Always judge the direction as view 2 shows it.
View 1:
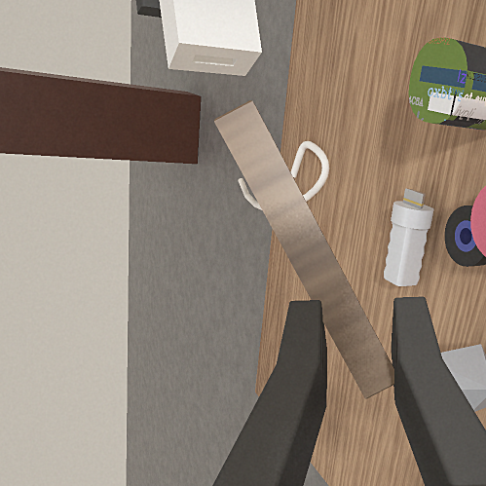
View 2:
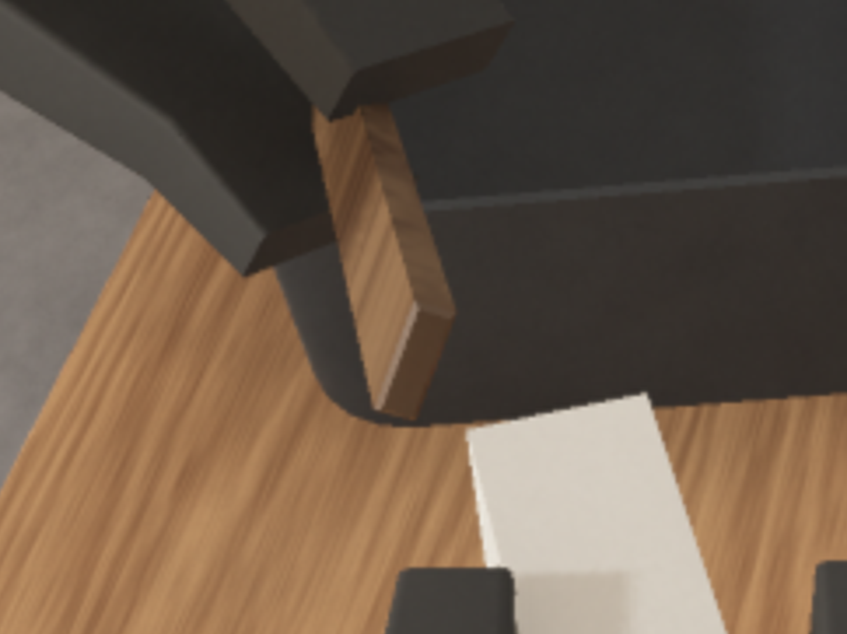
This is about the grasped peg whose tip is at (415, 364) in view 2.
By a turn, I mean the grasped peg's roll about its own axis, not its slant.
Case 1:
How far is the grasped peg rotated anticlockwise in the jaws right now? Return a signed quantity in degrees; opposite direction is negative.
4
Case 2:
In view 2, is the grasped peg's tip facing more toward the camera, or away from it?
Toward
